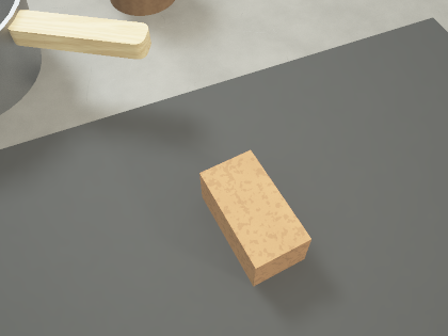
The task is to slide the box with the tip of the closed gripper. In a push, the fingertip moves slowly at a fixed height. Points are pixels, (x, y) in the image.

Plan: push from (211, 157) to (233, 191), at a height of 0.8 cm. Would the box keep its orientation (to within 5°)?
Yes
